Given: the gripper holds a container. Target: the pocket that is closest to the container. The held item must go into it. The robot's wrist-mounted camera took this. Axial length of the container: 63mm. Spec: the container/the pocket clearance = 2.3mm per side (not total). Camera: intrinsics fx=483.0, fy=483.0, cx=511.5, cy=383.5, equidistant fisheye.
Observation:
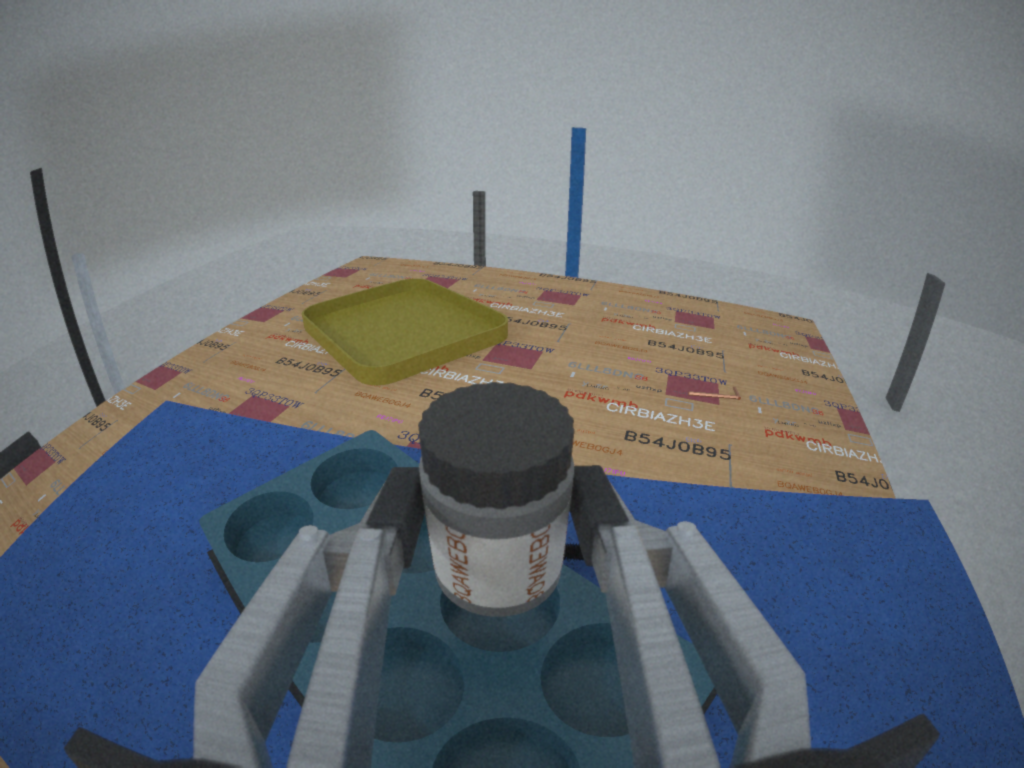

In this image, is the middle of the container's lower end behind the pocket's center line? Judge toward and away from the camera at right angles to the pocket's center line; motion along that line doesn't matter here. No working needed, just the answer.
No

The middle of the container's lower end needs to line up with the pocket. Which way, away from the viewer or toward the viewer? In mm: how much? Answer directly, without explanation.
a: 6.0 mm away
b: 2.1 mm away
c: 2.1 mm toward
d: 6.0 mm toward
a

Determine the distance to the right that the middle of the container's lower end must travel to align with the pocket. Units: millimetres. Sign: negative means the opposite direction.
0.6
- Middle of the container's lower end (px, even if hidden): (498, 567)
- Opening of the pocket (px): (500, 600)
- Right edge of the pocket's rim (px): (559, 598)
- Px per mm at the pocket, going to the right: 2.5
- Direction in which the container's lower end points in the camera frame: [-0.01, 0.86, 0.51]
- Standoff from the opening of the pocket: 30.4 mm
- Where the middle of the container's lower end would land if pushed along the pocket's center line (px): (498, 612)
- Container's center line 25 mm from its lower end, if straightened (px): (497, 519)
